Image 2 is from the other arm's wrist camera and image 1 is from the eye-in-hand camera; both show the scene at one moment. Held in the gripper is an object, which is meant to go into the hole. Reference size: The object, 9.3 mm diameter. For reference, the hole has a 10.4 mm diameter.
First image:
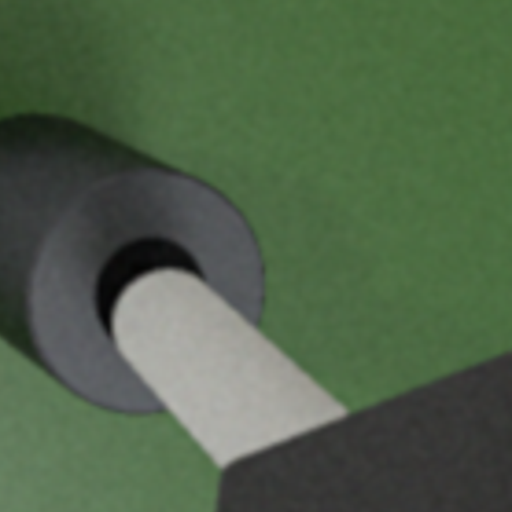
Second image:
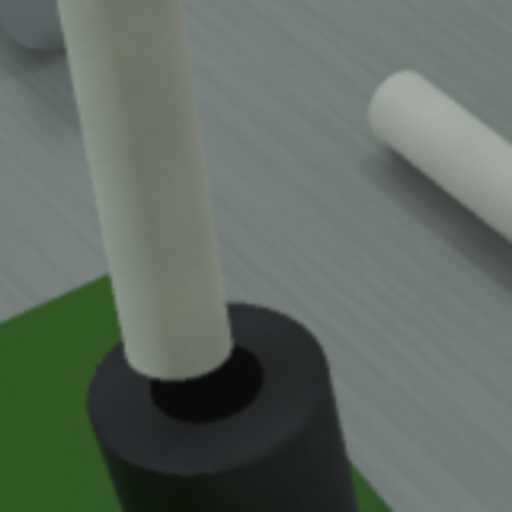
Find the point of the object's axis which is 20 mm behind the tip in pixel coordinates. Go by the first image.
(220, 377)
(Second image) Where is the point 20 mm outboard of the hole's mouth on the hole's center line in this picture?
(157, 207)
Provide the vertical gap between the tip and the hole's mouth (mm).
4.0 mm
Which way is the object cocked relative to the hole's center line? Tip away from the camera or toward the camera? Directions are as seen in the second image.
Toward
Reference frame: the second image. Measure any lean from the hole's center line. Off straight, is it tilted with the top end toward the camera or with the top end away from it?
Top away
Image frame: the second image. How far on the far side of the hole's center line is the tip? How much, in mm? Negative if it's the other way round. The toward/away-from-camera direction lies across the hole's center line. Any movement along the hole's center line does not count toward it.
0.8
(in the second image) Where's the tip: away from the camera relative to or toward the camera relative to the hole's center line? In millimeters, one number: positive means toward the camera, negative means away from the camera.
-0.8
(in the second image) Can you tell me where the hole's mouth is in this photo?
(207, 382)
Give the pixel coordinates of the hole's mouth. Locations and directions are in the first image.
(150, 294)
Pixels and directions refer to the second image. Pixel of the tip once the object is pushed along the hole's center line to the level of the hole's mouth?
(188, 380)
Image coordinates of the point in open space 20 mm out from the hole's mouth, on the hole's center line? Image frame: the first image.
(236, 346)
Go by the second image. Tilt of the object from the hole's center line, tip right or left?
Left
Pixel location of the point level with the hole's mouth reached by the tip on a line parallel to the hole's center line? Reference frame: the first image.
(151, 314)
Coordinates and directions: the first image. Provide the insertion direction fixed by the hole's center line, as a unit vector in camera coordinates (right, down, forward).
[-0.47, -0.32, 0.82]
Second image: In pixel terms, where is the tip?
(179, 348)
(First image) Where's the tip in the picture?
(167, 324)
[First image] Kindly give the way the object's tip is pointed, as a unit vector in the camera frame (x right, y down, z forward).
[-0.34, -0.31, 0.89]
